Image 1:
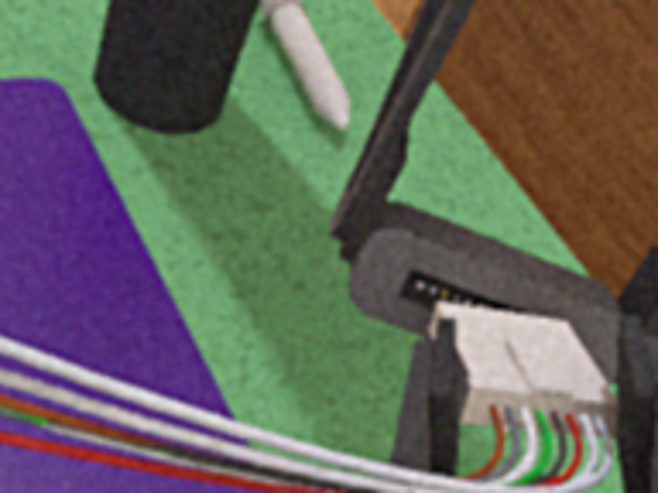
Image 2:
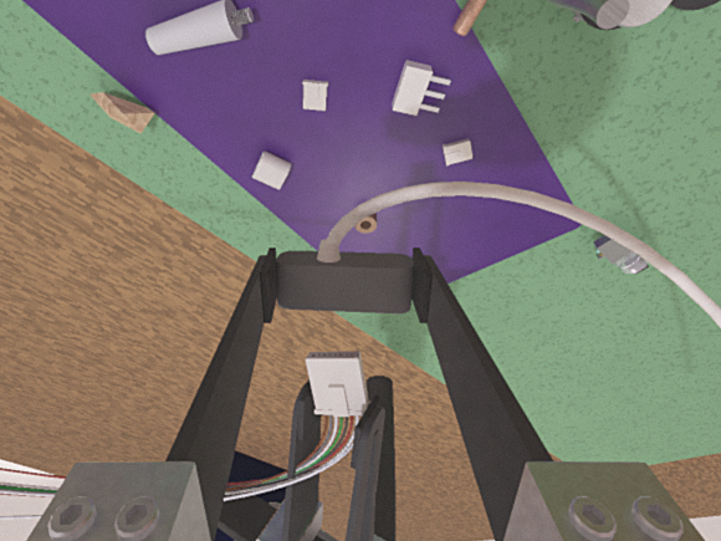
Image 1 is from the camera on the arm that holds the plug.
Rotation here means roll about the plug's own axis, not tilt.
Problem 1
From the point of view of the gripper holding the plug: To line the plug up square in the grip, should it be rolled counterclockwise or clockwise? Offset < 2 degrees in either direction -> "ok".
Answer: Counterclockwise
